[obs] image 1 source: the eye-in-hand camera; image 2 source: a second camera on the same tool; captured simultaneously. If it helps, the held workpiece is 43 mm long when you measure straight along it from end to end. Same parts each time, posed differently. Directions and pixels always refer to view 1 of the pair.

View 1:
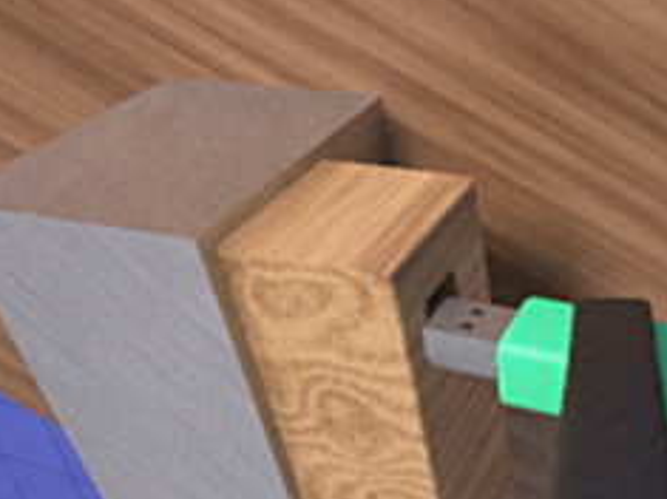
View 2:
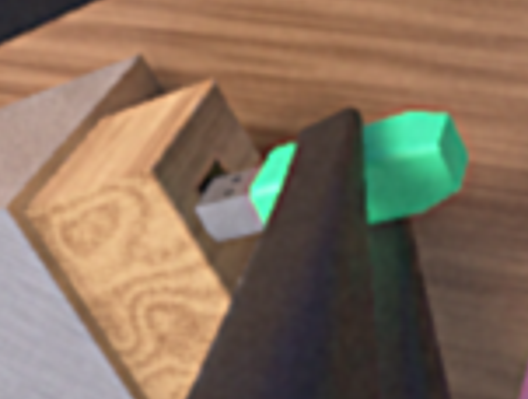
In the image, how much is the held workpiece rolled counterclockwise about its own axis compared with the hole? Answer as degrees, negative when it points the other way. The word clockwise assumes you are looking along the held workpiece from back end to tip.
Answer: -2

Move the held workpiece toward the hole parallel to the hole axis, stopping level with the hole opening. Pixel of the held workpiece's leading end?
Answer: (425, 331)

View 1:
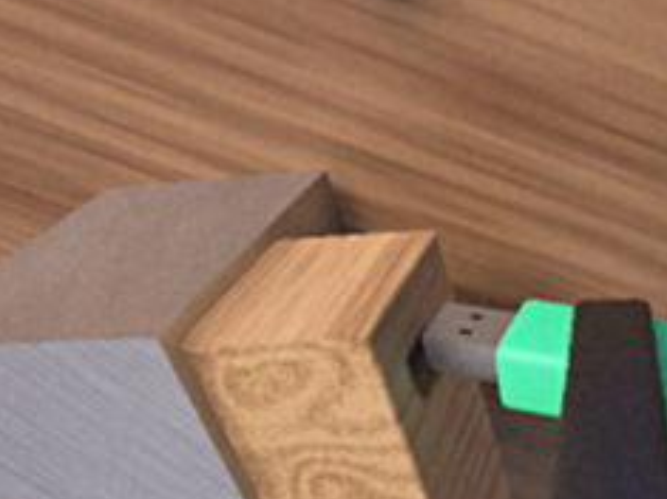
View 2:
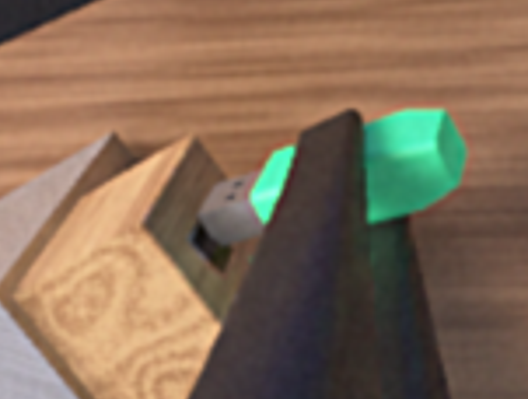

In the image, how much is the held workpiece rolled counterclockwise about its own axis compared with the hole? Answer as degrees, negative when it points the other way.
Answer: 1

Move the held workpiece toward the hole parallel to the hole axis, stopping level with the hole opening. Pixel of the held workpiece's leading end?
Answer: (424, 339)

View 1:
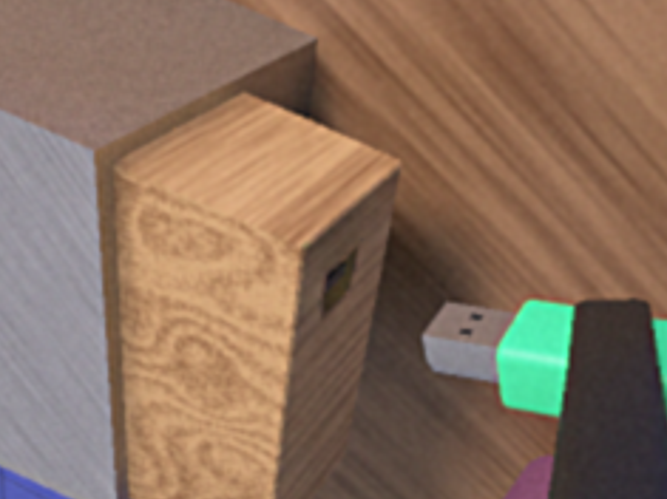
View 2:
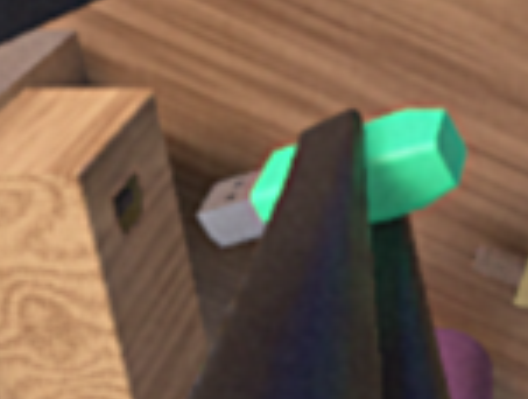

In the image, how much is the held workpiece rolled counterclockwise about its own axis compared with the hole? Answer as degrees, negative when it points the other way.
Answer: 3

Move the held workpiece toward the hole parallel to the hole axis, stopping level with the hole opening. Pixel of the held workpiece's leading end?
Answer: (332, 292)

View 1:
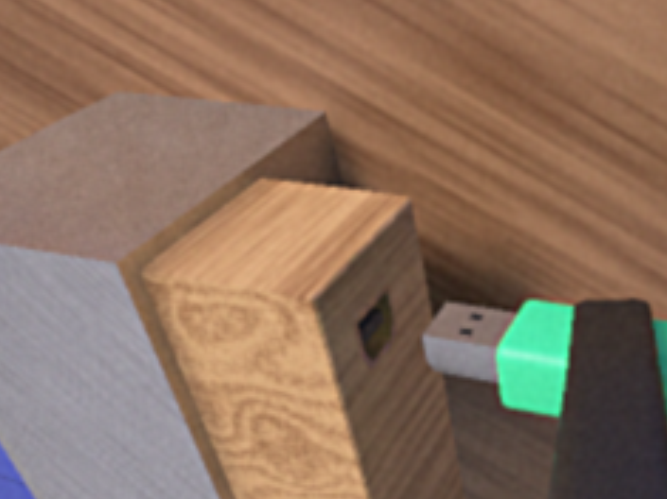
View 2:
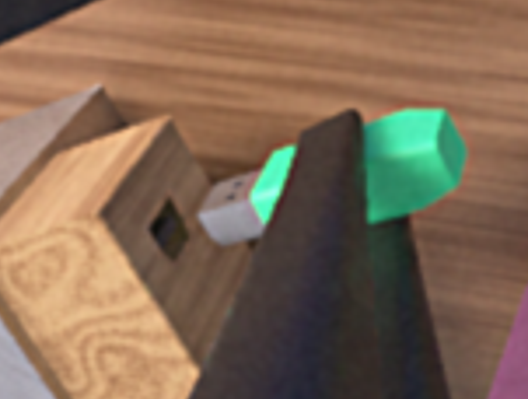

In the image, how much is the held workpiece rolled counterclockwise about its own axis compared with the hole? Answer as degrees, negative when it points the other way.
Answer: 0

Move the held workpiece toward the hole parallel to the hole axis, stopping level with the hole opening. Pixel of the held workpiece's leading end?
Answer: (377, 328)

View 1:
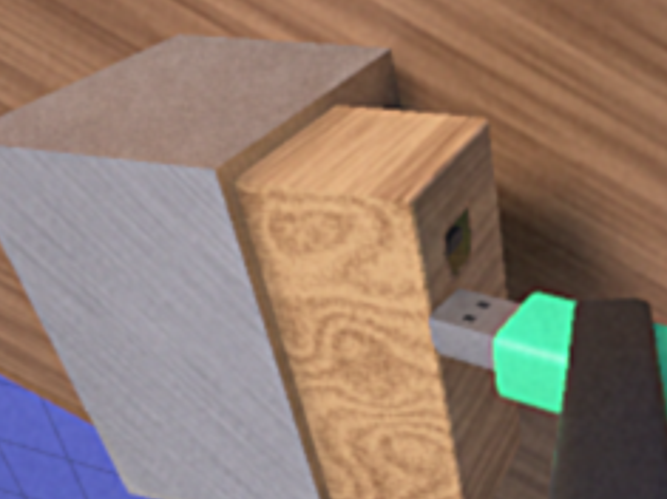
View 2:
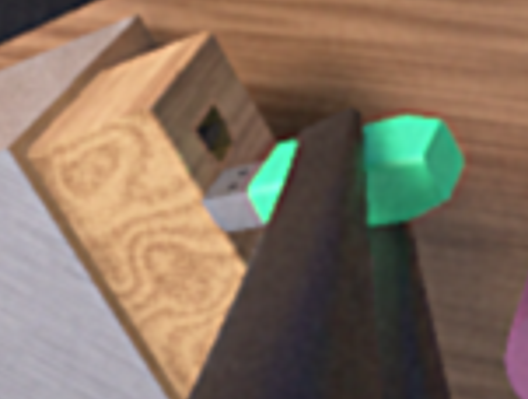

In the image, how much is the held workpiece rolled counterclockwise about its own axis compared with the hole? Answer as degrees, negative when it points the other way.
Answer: 1

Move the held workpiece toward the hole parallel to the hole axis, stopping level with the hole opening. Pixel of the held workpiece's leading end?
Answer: (440, 321)

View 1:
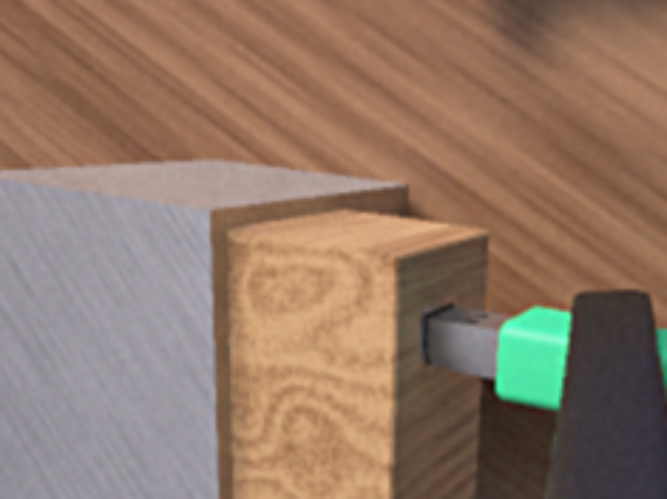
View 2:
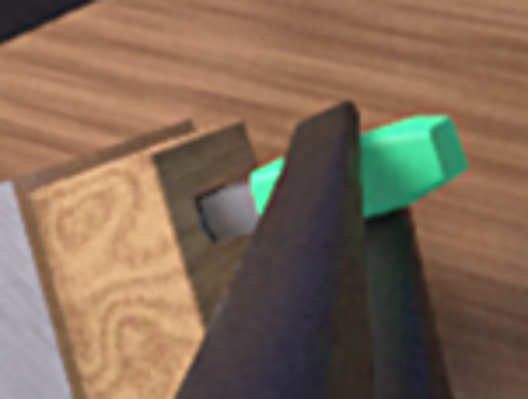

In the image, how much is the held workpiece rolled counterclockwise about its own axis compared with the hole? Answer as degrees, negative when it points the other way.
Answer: 0

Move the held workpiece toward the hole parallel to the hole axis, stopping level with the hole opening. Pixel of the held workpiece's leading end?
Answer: (438, 336)
